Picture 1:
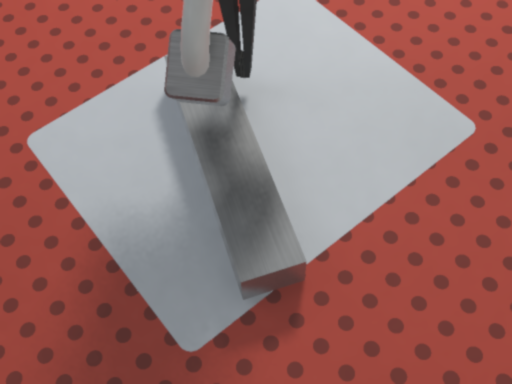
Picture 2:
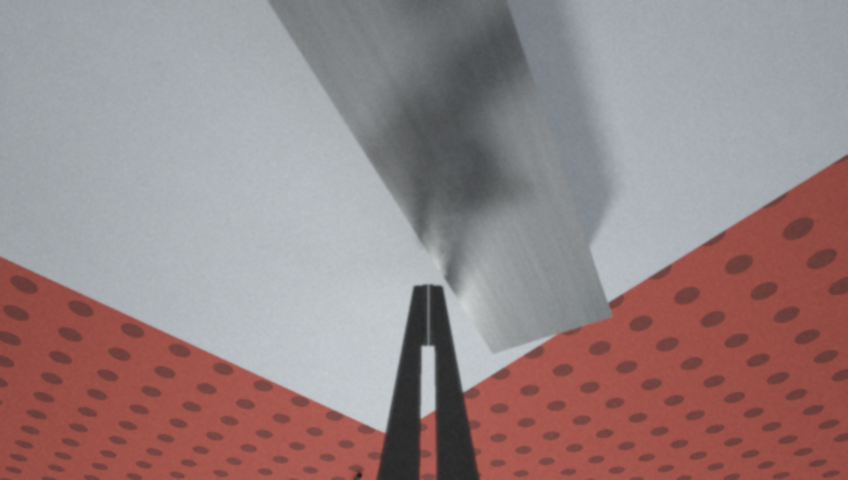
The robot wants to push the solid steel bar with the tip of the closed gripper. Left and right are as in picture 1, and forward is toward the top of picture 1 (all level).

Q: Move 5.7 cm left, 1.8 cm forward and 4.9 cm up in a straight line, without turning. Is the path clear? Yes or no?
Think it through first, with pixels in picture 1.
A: Path of the gripper's tip: (243, 74) to (161, 9)
Height above the table: 1.4 cm to 6.4 cm
After 1.0 cm, a finger hits the solid steel bar at (224, 62).
Answer: No
